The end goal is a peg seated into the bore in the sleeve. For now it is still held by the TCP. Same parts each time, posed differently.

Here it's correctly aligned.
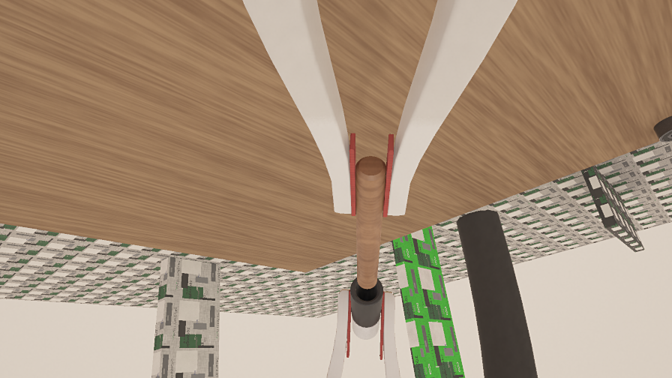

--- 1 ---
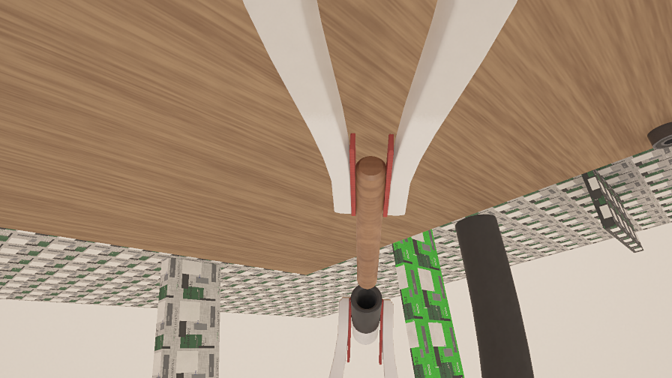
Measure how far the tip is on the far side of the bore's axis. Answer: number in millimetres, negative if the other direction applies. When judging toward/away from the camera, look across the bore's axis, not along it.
0

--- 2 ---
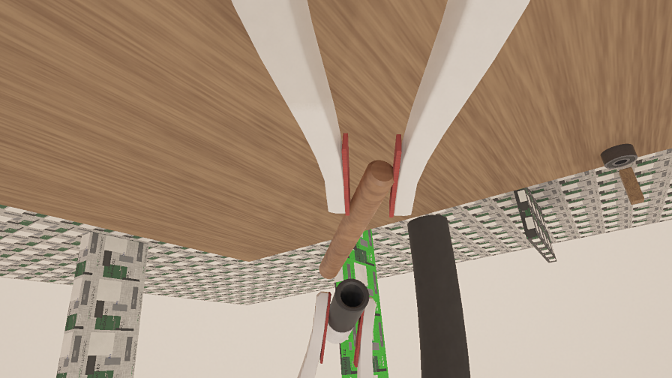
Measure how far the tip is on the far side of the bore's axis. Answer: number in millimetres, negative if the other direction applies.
5

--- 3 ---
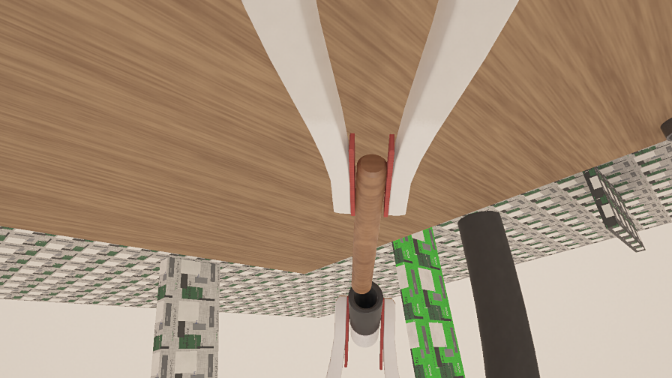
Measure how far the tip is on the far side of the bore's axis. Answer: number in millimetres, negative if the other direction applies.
4

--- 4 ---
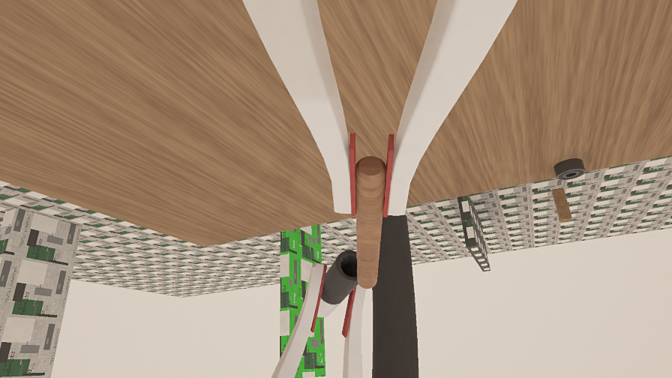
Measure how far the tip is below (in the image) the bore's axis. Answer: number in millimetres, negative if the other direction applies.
8

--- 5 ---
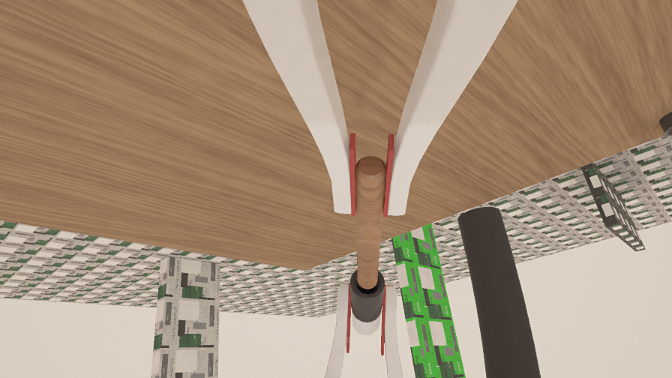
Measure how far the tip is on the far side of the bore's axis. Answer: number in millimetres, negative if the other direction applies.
0
